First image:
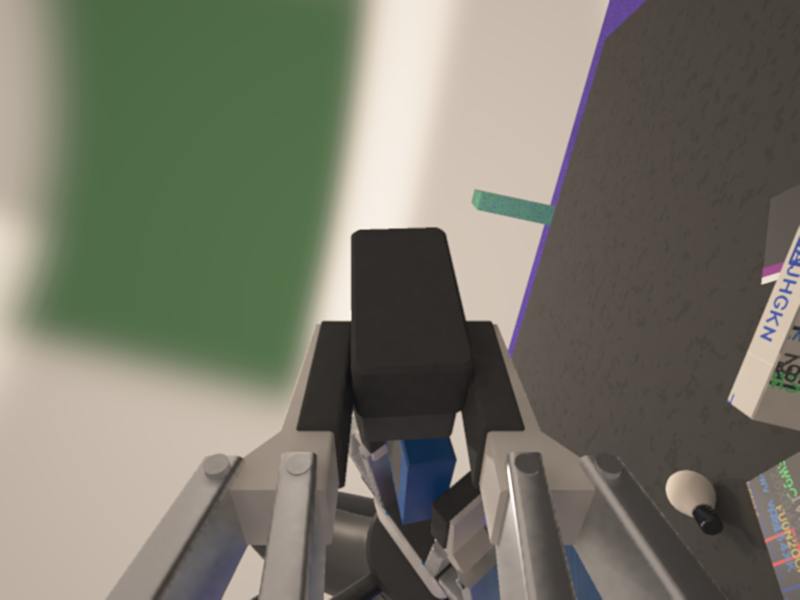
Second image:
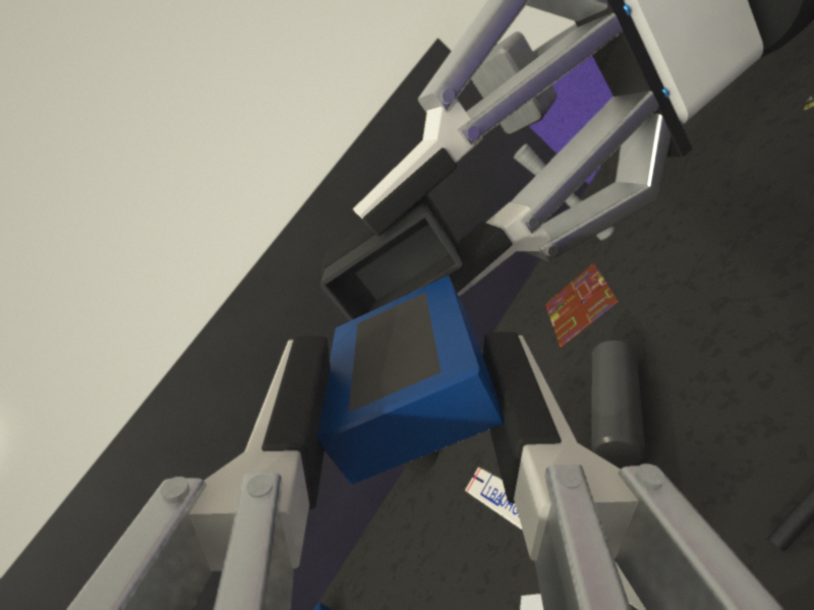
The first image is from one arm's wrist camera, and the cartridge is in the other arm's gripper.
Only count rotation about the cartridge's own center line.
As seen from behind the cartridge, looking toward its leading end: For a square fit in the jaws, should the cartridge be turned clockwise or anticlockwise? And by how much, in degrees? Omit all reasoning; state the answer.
clockwise, 26°
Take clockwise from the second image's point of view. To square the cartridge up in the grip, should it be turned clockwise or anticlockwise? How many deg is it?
clockwise, 26°
